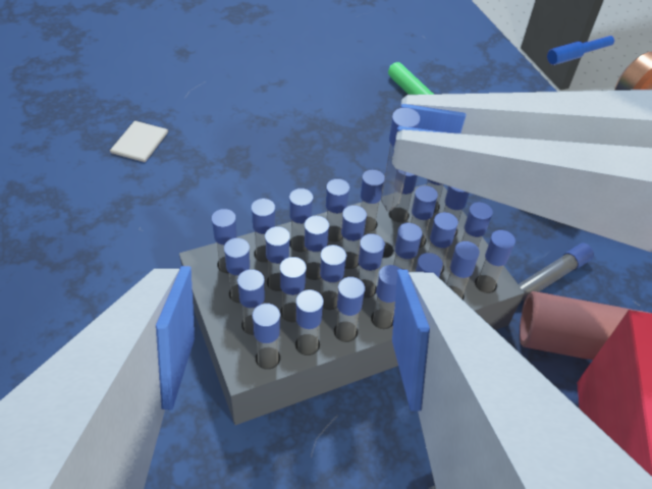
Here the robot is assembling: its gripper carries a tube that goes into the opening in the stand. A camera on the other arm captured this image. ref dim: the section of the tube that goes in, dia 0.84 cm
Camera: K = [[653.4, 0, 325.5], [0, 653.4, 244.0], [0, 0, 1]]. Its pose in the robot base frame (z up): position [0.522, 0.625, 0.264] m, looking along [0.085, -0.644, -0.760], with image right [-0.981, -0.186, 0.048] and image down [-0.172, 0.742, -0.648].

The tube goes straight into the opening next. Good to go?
Not yet. Tilt the tube's tail end 6° away from the camera, pivoting on its lower end. Shift the tube 1.3 mm away from the camera. Then slide it straight in.
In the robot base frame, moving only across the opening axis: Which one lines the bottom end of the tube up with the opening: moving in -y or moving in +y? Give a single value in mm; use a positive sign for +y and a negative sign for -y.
-1.3
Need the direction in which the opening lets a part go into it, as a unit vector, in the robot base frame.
[0.00, 0.00, -1.00]
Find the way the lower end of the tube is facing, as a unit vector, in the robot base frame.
[0.01, -0.11, -0.99]
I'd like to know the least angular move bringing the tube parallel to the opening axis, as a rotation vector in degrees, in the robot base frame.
[6, 1, 0]
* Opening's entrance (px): x=383, y=249
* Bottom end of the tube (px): x=388, y=209
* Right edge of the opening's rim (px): x=394, y=251
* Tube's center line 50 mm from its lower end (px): x=403, y=130
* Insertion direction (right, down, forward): [-0.05, 0.65, 0.76]
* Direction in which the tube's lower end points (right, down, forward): [-0.04, 0.56, 0.83]
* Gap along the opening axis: 28.8 mm
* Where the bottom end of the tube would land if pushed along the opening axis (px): x=381, y=251
